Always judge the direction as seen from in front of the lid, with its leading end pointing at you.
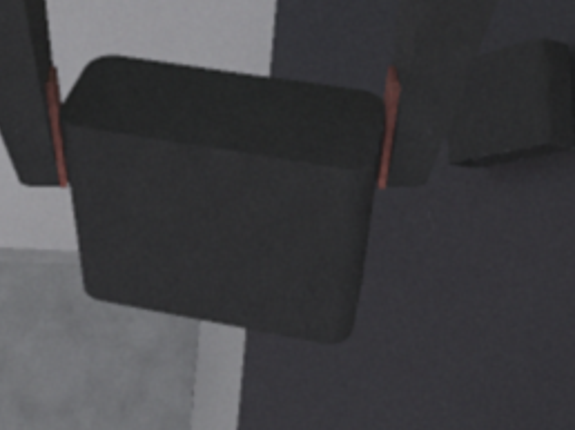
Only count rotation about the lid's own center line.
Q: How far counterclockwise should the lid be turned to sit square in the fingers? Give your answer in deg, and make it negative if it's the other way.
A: -14
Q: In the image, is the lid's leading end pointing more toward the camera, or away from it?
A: Away
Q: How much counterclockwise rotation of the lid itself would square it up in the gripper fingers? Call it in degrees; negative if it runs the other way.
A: -14
